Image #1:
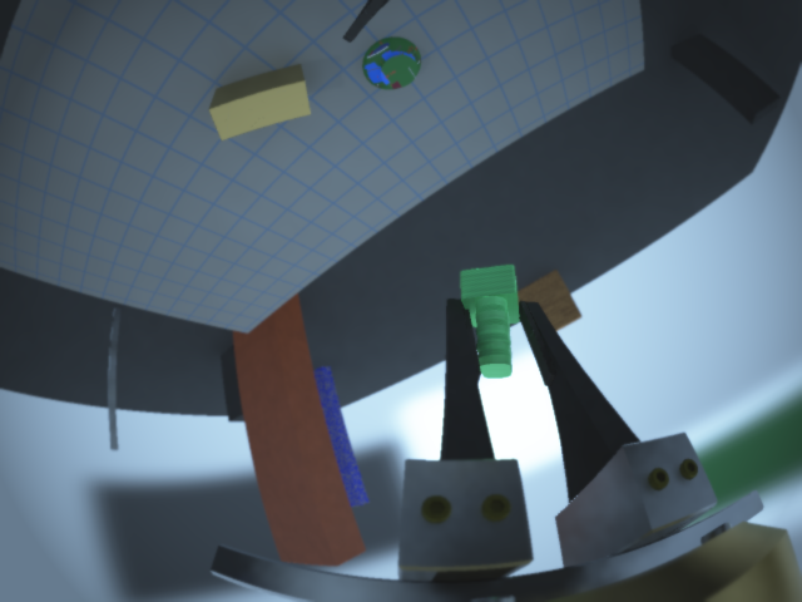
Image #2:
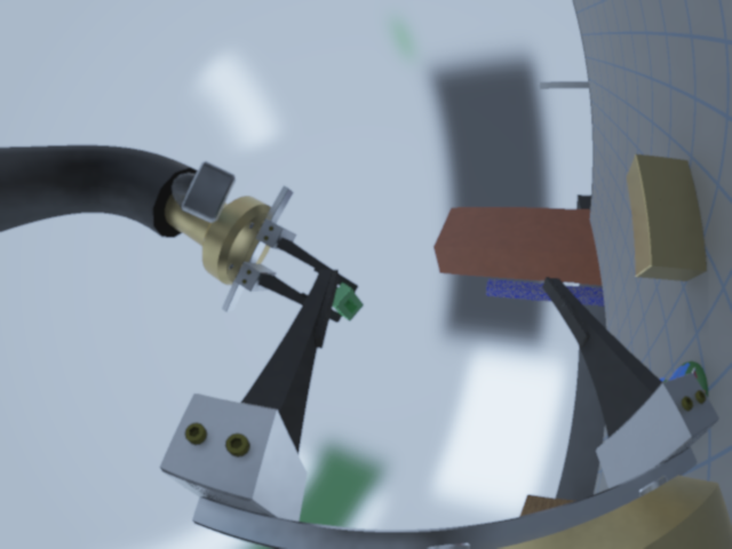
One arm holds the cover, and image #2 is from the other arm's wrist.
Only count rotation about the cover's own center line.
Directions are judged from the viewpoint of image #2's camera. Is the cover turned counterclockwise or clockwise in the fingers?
Clockwise
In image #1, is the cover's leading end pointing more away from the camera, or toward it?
Away
